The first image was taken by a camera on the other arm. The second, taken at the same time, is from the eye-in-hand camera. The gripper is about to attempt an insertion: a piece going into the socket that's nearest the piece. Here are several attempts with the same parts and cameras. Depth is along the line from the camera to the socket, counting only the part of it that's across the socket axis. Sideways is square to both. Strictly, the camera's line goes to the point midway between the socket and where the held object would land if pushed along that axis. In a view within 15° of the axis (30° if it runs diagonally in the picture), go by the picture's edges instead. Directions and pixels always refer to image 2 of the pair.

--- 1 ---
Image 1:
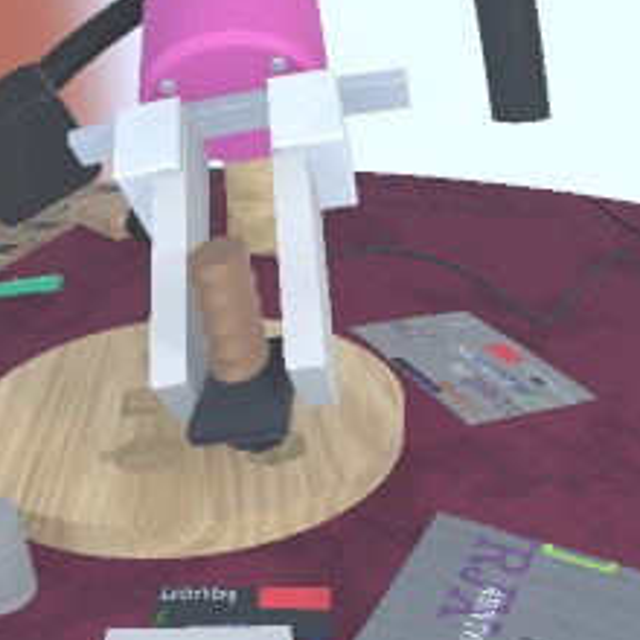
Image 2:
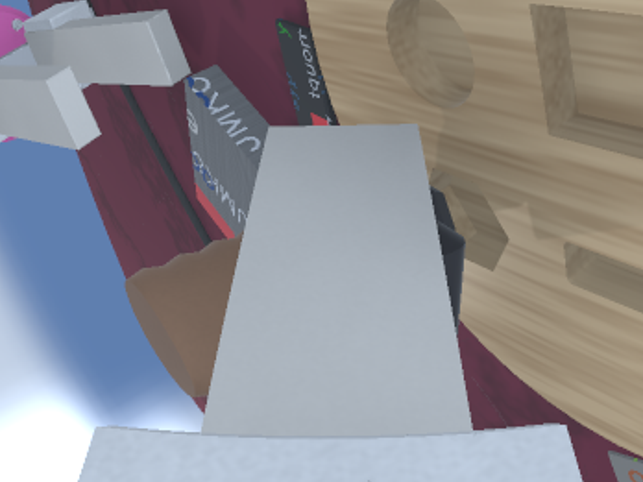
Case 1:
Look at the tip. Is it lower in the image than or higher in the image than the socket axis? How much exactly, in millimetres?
higher, 4.9 mm
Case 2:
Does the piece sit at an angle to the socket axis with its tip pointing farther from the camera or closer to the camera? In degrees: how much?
farther, 6°
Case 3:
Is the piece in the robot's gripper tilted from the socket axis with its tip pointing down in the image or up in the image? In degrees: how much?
down, 7°

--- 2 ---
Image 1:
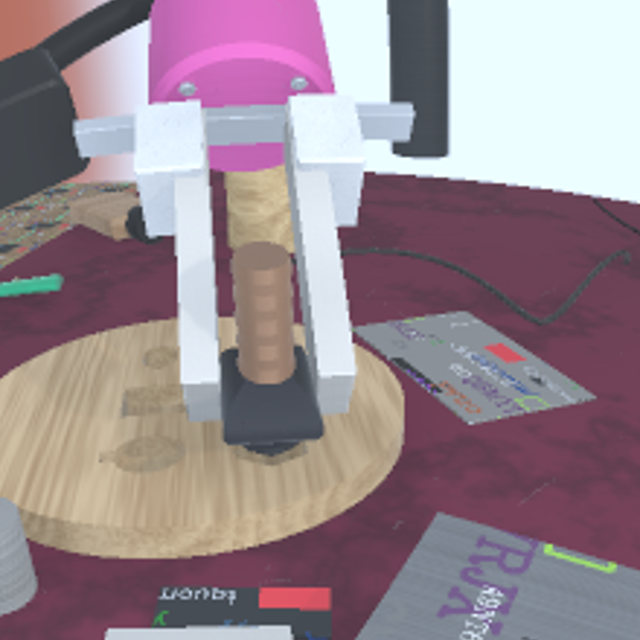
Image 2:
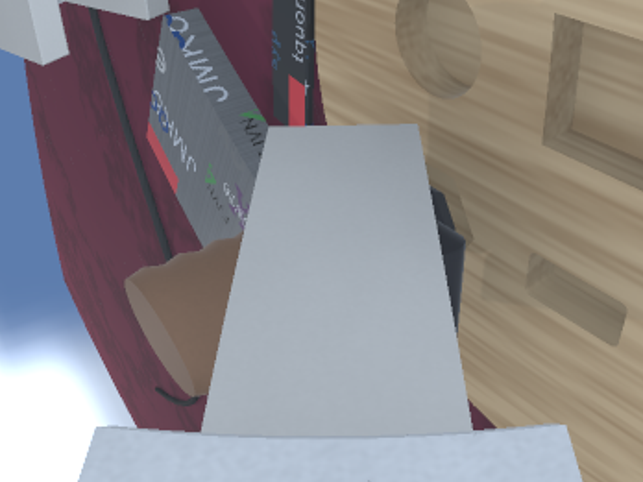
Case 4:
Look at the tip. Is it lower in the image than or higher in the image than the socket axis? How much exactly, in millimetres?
lower, 0.1 mm
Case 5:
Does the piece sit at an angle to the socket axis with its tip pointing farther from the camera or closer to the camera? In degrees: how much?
0°
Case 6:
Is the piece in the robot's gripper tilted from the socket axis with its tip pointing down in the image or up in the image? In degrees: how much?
0°

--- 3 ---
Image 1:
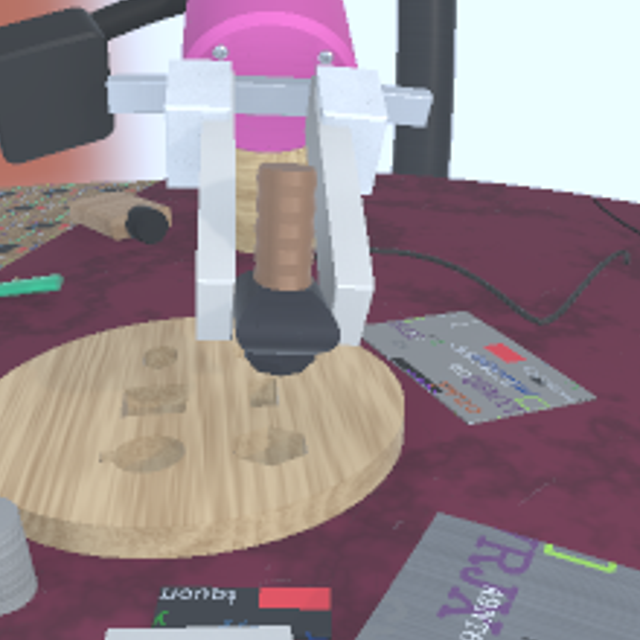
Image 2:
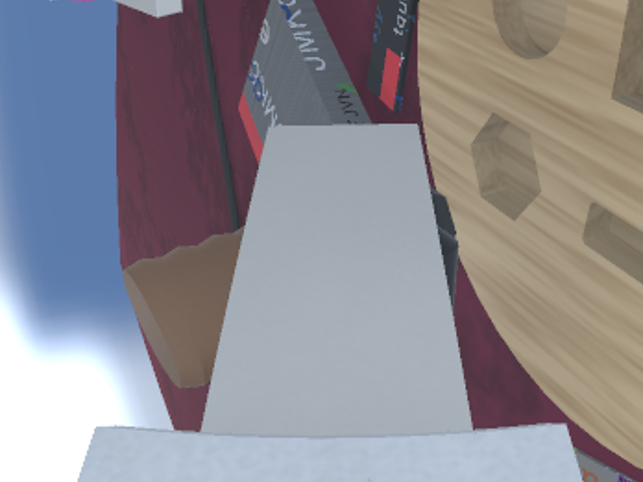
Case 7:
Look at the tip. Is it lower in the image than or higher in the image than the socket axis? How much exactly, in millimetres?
lower, 5.7 mm
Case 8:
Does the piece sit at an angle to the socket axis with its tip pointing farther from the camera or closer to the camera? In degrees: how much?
farther, 1°
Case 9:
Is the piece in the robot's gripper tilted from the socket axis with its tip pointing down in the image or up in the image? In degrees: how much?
up, 7°

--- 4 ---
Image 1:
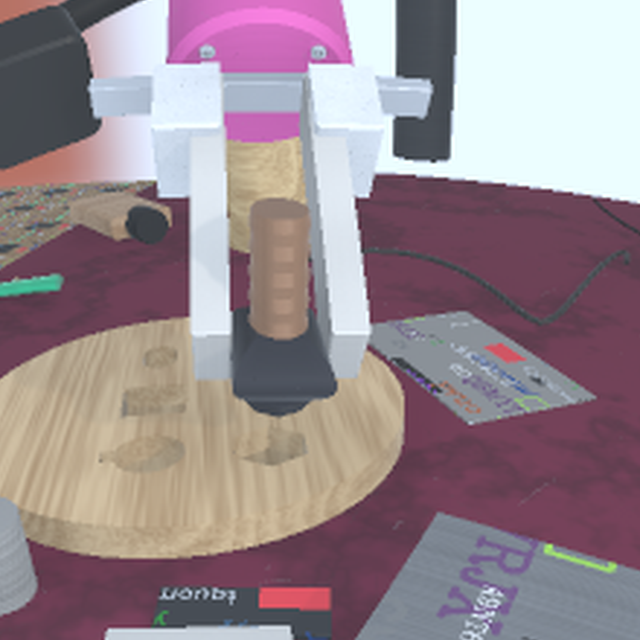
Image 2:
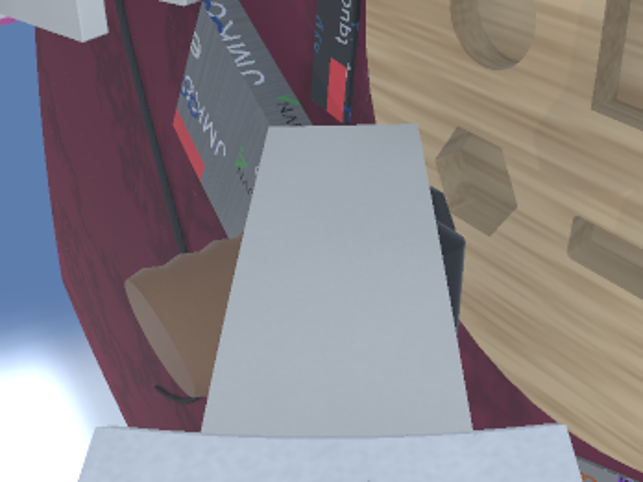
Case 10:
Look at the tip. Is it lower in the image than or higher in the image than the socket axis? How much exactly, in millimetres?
lower, 2.0 mm
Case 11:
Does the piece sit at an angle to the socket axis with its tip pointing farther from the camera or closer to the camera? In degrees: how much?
closer, 1°
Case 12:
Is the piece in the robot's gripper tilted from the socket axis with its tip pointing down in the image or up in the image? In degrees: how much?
up, 3°
